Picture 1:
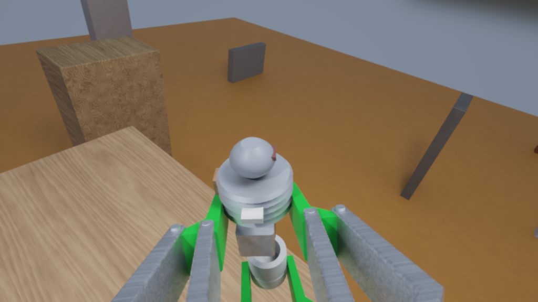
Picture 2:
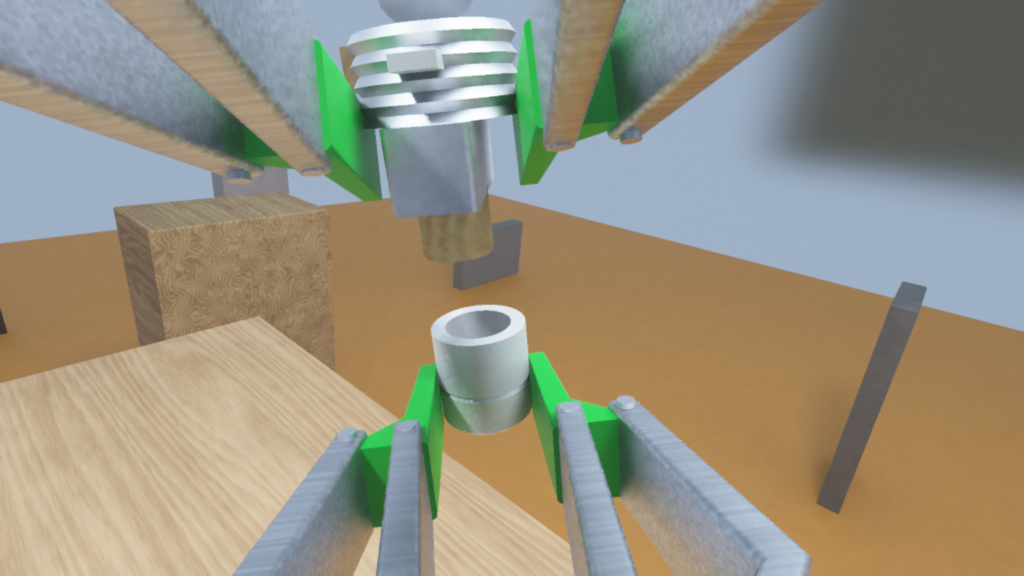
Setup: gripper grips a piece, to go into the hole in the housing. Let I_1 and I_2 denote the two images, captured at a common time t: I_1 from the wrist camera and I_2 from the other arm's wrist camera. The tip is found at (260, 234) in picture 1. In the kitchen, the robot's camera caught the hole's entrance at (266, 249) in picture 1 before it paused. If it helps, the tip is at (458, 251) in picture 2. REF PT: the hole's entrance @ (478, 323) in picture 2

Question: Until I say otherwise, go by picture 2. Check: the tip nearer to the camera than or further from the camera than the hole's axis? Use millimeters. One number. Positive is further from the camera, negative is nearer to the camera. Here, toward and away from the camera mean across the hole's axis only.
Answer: -5.0
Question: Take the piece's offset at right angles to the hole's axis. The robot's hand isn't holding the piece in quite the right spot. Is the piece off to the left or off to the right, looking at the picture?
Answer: It's off to the left.
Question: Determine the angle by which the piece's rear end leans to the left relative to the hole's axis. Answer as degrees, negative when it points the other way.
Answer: 0
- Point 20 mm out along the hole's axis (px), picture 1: (264, 234)
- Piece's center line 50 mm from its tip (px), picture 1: (255, 185)
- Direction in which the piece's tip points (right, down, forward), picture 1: [0.06, 0.80, 0.60]
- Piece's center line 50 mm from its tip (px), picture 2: (436, 77)
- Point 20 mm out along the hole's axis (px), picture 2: (471, 267)
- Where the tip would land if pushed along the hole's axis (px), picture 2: (469, 331)
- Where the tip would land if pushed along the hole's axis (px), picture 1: (263, 255)
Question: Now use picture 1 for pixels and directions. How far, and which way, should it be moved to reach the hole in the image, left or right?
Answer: 3.0 mm right
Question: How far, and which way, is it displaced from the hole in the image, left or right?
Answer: 3.0 mm left
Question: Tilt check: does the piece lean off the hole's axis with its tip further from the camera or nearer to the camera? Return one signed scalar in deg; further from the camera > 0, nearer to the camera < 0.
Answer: 0
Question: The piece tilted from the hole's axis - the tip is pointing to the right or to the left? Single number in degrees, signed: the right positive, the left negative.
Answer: 0
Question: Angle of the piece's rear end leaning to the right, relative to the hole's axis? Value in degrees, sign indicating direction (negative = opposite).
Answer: 0
